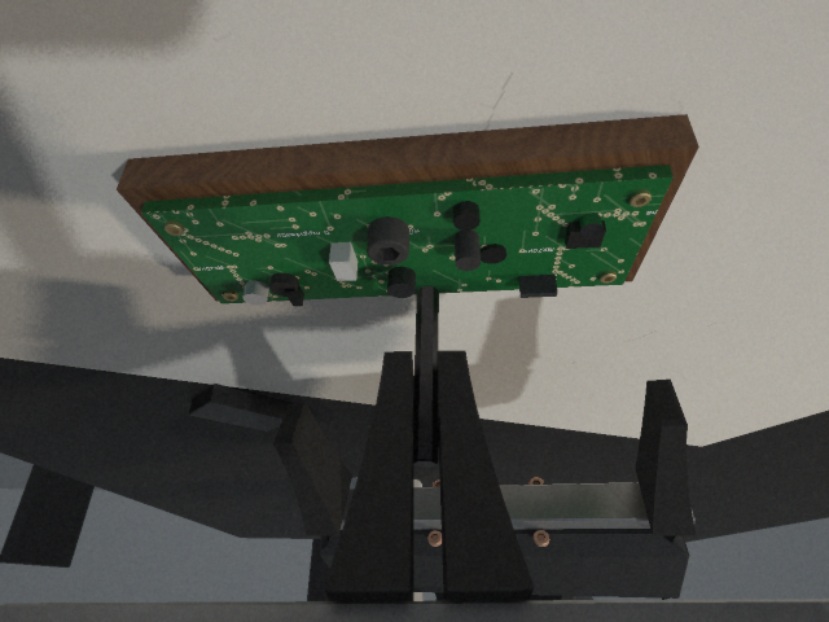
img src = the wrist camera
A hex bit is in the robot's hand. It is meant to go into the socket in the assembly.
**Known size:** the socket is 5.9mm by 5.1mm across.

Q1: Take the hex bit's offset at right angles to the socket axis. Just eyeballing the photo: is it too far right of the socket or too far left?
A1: It's too far right.
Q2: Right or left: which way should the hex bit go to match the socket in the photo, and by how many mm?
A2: Left, 9.7 mm
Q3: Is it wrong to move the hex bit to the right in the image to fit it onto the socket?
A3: Yes
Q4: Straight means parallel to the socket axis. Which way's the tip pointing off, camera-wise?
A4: Away from the camera.
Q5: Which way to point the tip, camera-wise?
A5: Toward the camera.
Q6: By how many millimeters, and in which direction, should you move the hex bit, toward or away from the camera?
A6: 3.8 mm toward the camera
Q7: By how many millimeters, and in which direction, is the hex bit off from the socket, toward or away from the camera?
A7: 3.8 mm away from the camera
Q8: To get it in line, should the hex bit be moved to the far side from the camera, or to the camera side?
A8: To the camera side, 3.8 mm.
